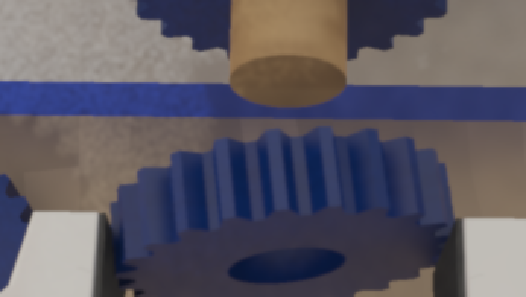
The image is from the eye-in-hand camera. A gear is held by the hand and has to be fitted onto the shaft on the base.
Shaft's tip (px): [287, 82]
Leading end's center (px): [278, 196]
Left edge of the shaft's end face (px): [229, 81]
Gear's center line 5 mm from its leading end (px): [283, 238]
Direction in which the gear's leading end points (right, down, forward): [-0.10, -0.96, 0.27]
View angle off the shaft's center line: 64 degrees
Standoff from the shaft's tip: 10.2 mm
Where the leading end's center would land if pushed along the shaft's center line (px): [279, 114]
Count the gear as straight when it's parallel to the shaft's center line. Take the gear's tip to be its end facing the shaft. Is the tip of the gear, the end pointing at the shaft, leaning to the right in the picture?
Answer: No
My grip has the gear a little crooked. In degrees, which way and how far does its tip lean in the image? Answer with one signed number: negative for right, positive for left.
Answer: 7°
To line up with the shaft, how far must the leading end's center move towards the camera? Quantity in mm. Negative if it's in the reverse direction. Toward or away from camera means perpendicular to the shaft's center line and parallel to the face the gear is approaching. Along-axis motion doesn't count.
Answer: 8.5
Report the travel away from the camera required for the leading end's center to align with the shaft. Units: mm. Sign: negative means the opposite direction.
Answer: -8.5
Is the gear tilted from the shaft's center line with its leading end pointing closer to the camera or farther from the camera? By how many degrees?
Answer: 0 degrees
